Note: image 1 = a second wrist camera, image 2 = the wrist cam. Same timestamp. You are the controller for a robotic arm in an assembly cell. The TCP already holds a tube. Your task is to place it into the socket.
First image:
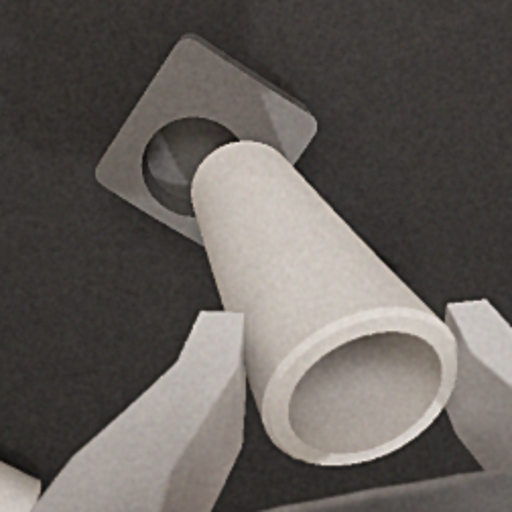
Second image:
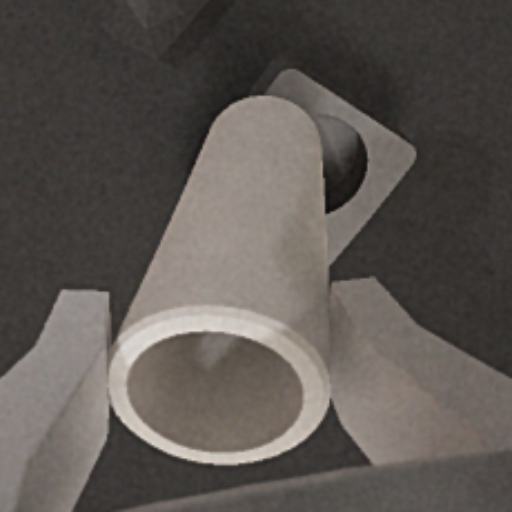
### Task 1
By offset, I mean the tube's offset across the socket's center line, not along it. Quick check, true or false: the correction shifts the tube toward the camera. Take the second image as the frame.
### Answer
False
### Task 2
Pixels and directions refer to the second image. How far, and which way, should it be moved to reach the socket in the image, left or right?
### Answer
13.8 mm right
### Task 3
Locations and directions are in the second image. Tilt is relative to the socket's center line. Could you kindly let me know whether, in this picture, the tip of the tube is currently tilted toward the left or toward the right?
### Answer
The tip is tilted toward the right.
